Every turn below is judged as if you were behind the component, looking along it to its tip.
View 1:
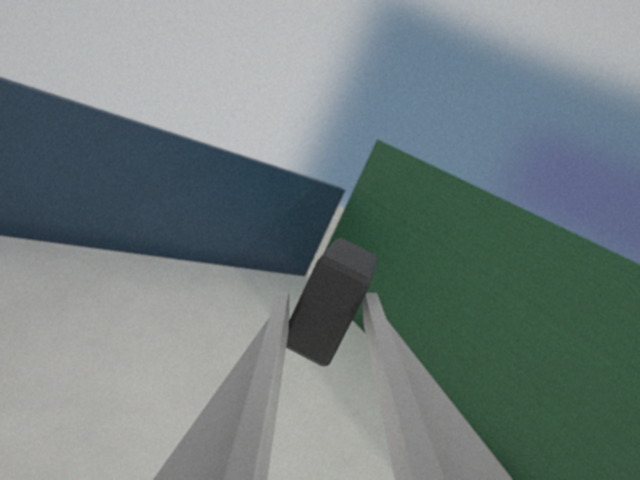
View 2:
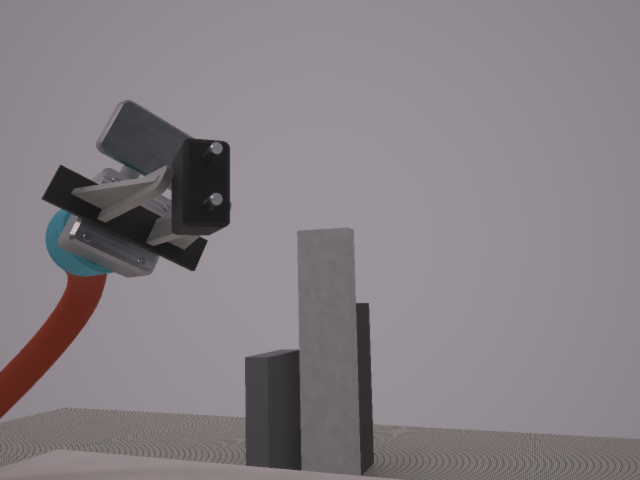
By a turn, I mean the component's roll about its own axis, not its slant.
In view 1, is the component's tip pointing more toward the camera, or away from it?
Away
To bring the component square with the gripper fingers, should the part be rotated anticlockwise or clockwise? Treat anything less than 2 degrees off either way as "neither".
Anticlockwise
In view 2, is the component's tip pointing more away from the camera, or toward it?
Toward
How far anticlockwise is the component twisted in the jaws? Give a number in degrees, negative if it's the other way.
-25
